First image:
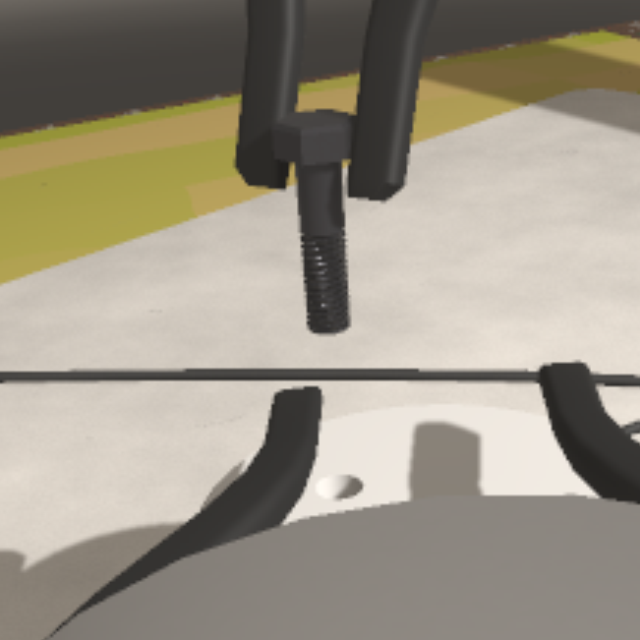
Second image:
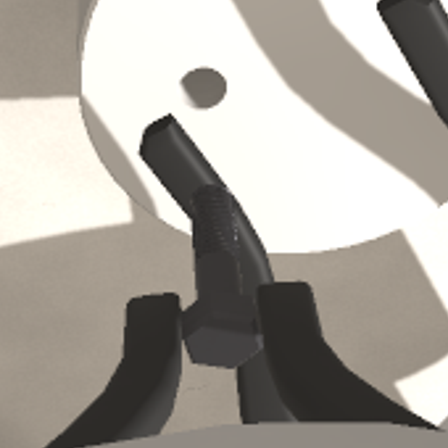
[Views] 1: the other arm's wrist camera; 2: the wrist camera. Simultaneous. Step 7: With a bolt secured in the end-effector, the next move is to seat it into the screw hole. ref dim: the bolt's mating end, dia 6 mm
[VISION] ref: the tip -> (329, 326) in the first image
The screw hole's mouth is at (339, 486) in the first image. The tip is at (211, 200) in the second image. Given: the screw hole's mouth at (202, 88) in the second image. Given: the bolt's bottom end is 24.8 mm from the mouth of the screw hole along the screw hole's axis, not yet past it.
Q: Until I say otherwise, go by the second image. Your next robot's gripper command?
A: It's lined up and straight, so push it straight in.
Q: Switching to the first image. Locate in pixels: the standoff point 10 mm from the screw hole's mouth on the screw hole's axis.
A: (335, 425)
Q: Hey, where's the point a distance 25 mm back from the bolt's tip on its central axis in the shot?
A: (316, 133)
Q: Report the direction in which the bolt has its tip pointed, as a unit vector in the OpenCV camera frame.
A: [0.06, 0.82, 0.57]
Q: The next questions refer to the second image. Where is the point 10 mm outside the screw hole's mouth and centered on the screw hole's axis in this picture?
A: (206, 131)
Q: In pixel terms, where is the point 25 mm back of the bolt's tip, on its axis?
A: (222, 333)
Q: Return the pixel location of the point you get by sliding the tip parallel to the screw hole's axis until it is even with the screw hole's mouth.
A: (202, 88)
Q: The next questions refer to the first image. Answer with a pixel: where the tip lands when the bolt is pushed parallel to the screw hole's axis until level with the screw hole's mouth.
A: (339, 486)
